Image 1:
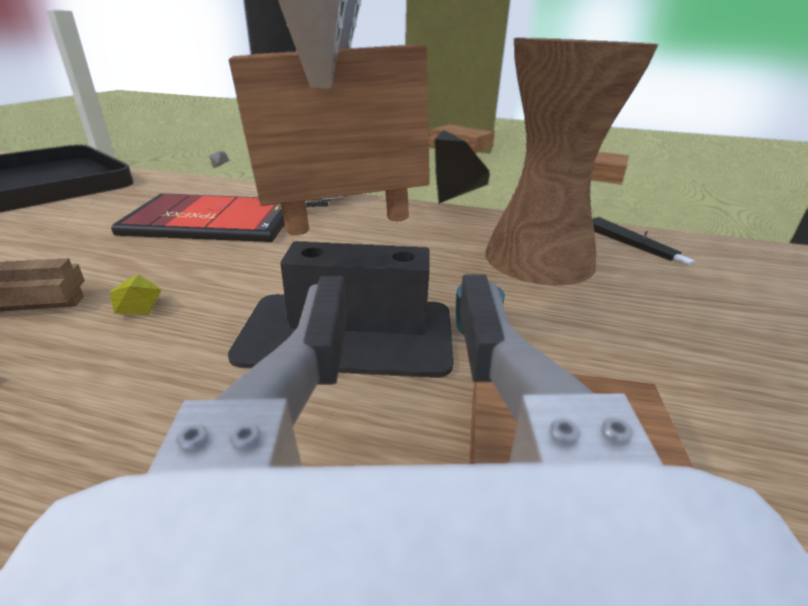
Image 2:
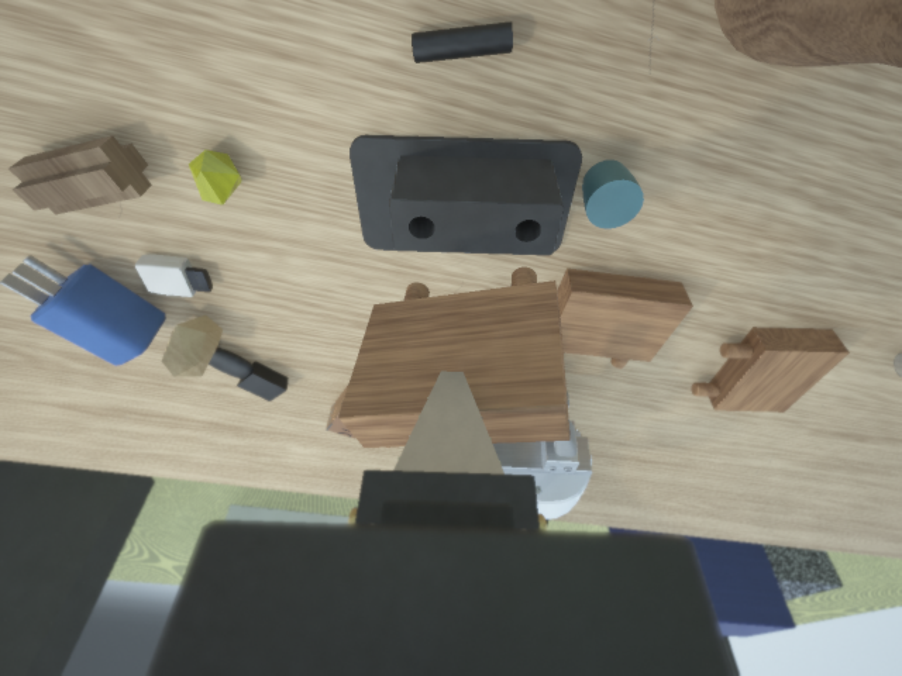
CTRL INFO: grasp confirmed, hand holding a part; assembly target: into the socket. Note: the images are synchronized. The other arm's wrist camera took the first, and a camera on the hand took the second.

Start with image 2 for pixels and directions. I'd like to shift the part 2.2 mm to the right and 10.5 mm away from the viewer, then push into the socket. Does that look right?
No. That move goes the wrong way. Swing the part's back end 4.6° to the right, pivoting on its leading end. Twist it 16.6° clockwise, as seen from its back end. Shift the part 2.2 mm to the right and 10.5 mm toward the viewer. Then push it straight in.
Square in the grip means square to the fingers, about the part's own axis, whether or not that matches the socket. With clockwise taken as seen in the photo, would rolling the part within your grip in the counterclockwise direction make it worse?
Yes
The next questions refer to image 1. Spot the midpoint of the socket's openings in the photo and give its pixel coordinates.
x=357, y=254
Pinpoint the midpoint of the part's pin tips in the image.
x=349, y=224
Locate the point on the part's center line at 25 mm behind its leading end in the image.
x=341, y=160
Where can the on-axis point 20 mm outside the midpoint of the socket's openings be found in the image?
x=356, y=210
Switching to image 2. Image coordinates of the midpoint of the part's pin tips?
x=469, y=283
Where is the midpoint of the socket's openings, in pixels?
x=474, y=229
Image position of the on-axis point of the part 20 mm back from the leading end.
x=464, y=323
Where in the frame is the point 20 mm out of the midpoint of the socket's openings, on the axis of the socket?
x=475, y=264
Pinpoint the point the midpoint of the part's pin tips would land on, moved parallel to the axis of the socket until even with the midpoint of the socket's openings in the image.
x=469, y=252
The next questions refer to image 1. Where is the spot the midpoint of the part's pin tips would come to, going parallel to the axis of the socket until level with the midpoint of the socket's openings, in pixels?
x=350, y=265
